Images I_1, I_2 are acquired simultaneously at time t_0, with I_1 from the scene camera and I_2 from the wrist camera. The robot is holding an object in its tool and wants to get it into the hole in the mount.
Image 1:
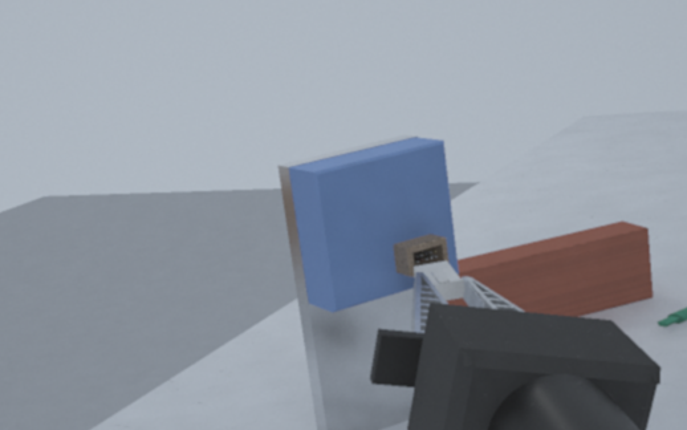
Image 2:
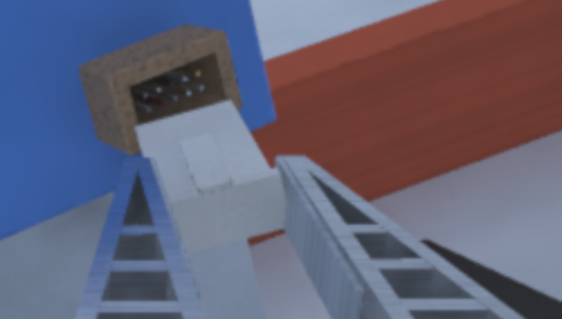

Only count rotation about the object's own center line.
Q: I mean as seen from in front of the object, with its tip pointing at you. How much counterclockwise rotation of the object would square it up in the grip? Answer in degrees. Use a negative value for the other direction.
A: 16.4
